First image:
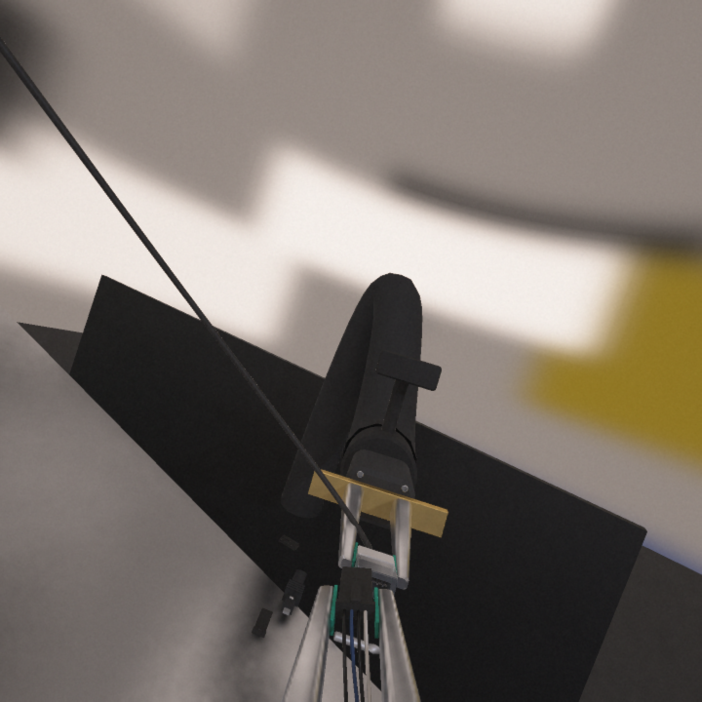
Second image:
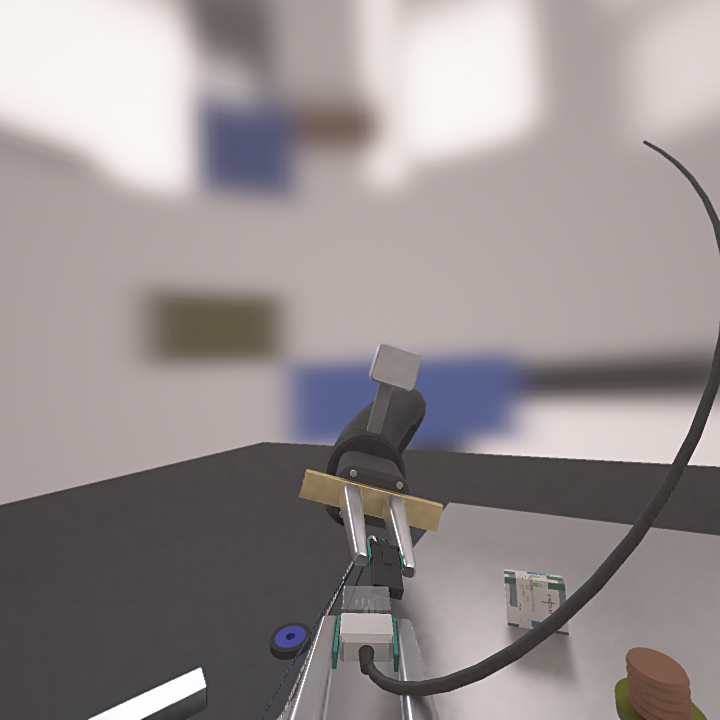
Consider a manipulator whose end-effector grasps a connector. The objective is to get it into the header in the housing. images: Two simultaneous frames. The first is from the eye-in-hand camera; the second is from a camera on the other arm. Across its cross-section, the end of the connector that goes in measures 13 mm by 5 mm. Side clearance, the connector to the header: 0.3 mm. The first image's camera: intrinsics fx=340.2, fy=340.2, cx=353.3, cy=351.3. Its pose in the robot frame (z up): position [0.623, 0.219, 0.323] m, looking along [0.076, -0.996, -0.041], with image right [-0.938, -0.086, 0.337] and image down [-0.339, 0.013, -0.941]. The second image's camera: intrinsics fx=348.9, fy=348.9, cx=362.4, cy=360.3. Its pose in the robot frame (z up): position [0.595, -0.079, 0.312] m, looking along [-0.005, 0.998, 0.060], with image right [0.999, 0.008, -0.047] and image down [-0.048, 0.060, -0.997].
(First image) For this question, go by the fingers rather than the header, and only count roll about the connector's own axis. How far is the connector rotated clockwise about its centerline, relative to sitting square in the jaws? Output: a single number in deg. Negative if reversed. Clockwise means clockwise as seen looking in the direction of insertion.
+1

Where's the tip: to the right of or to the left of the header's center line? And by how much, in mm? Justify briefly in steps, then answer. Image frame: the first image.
Tip at (356, 573), header at (374, 585)
Gap along the axis ≈ 0.2 mm
Pushed straight in, it lands at (356, 573)
Its miss has a component of 17.8 px to the left
Scale that way ≈ 2.27 px/mm
Offset = 17.8 / 2.27 = 7.8 mm
Final answer: 7.8 mm left

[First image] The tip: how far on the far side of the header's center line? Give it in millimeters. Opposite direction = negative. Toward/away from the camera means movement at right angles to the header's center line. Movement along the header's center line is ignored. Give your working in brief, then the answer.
The first image: tip at (356, 573), header at (374, 585)
The second image: tip at (387, 592), header at (365, 597)
Let g be the gap along the axis, d the offset away from the first image's camera, and s the offset to the right in the first image
s ≈ -7.8 mm
In the first image it looks -4.6 mm out along the axis: 0.44 g + 0.9 d + 0.04 s = -4.6
In the second image it looks 1.7 mm out along the axis: 0.65 g - 0.72 d + 0.25 s = 1.7
Solving: g = 0.2 mm, d = -4.9 mm
Final answer: -4.9

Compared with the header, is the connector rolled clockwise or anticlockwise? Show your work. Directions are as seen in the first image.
Across its tip, its midline runs from (342, 572) to (371, 574)
Matched to the header, that would run from (342, 568) to (370, 577)
So it's rolled about 13° anticlockwise
Final answer: Anticlockwise
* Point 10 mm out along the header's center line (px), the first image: (375, 598)
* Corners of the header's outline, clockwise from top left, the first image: (361, 573), (391, 583), (387, 596), (358, 586)
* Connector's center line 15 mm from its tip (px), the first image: (355, 591)
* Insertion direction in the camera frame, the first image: [0.03, 0.15, 0.99]
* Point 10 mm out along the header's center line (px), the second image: (365, 579)
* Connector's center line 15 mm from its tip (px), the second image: (385, 566)
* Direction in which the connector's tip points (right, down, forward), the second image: [0.00, 0.11, -0.99]
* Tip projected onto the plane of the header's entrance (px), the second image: (387, 592)
